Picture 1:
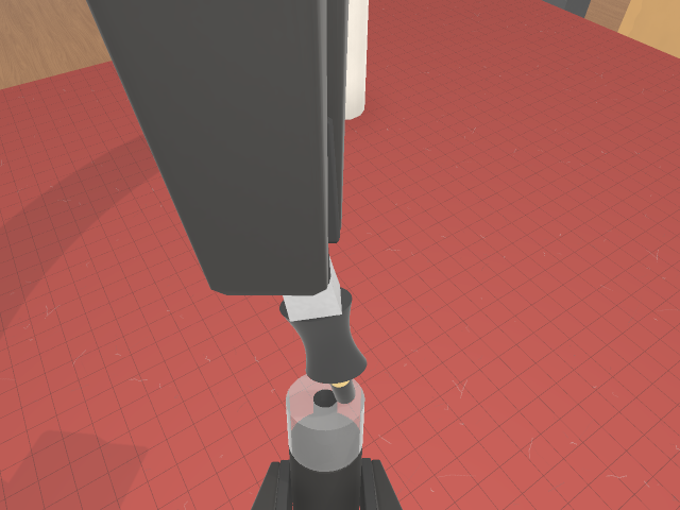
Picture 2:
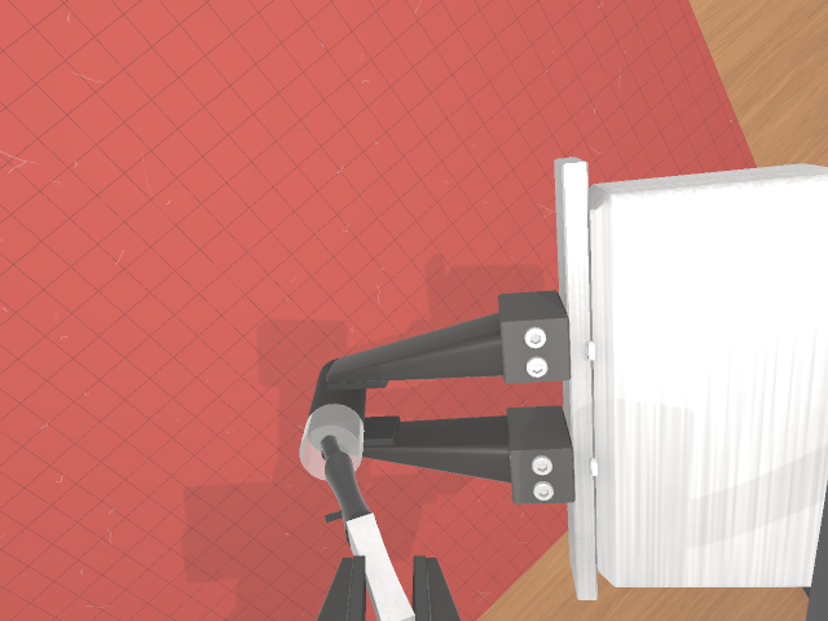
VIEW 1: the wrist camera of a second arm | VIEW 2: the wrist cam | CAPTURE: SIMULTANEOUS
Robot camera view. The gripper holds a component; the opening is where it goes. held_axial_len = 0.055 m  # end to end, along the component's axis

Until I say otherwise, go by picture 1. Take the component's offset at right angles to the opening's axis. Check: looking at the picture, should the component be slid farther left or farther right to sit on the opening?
Farther left
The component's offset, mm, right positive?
4.0 mm
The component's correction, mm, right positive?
-4.0 mm
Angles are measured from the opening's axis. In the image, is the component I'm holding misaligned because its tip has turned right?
Yes
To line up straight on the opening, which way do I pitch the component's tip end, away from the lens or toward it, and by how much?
Toward the lens, 17°
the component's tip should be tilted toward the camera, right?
yes
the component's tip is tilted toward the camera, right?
no
